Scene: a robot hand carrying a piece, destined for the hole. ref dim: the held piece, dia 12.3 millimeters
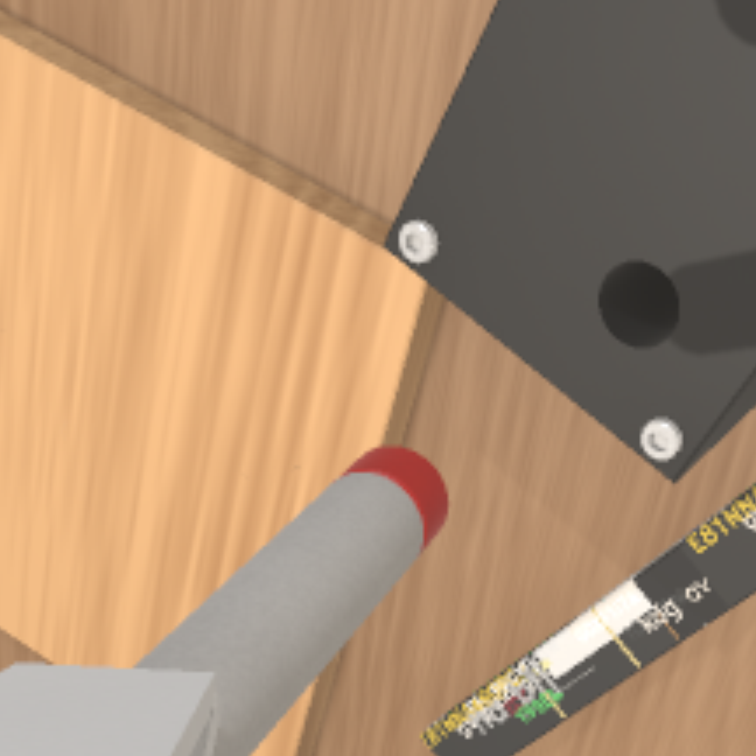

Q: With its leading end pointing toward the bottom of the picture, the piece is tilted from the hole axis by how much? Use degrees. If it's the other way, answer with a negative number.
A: 2
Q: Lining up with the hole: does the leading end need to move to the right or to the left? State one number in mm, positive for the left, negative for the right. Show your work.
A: Leading end at [401, 493], hole at [638, 305]
Gap along the axis ≈ 62.7 mm
Pushed straight in, it lands at [627, 332]
Its miss has a component of 10.2 px to the left
Scale that way ≈ 6.36 px/mm
Offset = 10.2 / 6.36 = 1.6 mm
So: -1.6
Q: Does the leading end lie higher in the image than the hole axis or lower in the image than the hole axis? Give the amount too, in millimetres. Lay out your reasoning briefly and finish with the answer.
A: Leading end at [401, 493], hole at [638, 305]
Gap along the axis ≈ 62.7 mm
Pushed straight in, it lands at [627, 332]
Its miss has a component of 28.9 px toward the bottom of the picture
Scale that way ≈ 6.73 px/mm
Offset = 28.9 / 6.73 = 4.3 mm
So: lower, 4.3 mm
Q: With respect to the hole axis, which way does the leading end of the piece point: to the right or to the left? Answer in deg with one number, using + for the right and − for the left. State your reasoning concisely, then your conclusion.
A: Leading end at [401, 493]
30 mm back along its center line: [291, 608]
If it were straight, that would be at [240, 608]
The difference has a component of 50.3 px to the right
At about 8.63 px/mm, that's 50.3 / 8.63 = 5.8 mm
Its tail end leans asin(5.8 / 30) = 11° that way, so its leading end points to the left
So: -11
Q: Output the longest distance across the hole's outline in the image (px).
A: 90 px
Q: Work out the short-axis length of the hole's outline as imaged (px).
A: 79 px
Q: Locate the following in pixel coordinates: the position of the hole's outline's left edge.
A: [598, 298]
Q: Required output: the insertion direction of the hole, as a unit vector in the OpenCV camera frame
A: [0.47, -0.48, 0.74]
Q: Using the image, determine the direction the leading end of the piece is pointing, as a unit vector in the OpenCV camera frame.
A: [0.29, -0.48, 0.82]
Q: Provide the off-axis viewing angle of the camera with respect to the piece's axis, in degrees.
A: 31°
